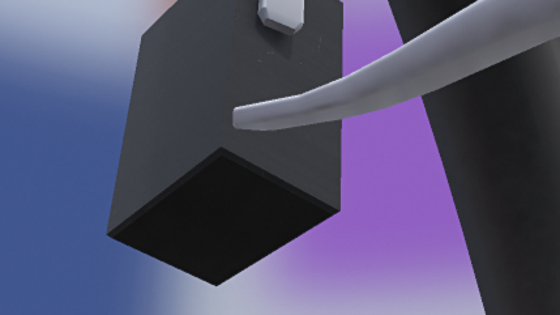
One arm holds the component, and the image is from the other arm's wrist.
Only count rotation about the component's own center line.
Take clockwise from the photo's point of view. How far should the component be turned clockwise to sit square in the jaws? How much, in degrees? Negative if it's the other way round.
-11
